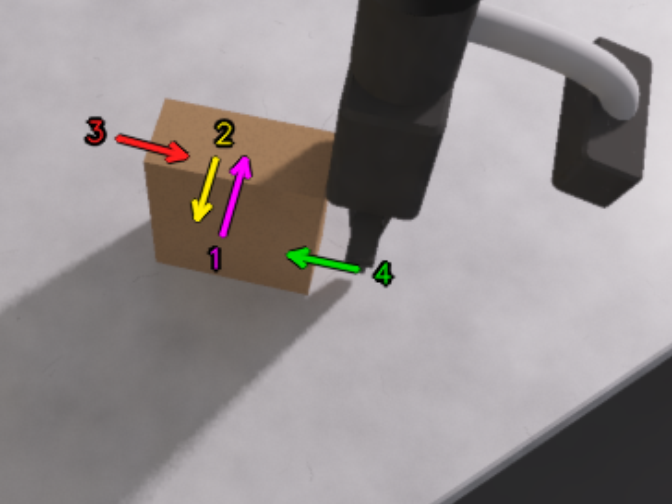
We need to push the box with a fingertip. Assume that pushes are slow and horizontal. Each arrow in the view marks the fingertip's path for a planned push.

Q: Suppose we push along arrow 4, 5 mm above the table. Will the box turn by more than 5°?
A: No.
